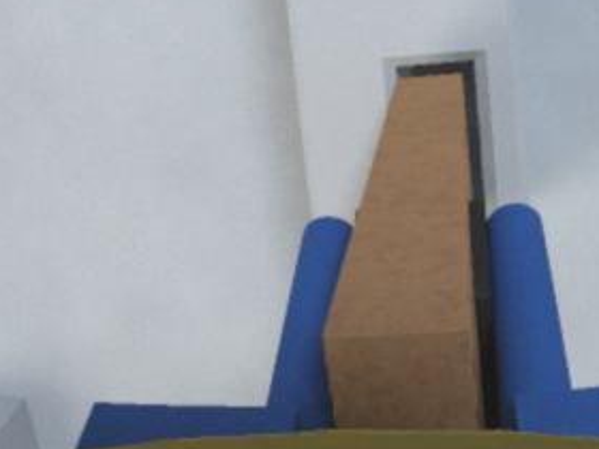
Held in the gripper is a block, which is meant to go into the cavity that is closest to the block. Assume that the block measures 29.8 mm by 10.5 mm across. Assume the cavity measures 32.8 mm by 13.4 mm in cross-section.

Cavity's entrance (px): (443, 158)
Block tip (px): (437, 164)
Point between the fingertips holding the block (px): (429, 286)
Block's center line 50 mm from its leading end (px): (428, 299)
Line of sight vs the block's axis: 18 deg
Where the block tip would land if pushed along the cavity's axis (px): (437, 152)
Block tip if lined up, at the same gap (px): (442, 171)

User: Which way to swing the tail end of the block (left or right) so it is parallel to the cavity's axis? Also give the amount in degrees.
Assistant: 0 deg

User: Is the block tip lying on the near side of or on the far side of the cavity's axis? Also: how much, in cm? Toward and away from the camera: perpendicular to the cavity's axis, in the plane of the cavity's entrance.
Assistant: Near side, 0.11 cm

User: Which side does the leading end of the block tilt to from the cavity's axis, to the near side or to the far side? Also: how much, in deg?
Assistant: 0 deg
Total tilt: 0 deg
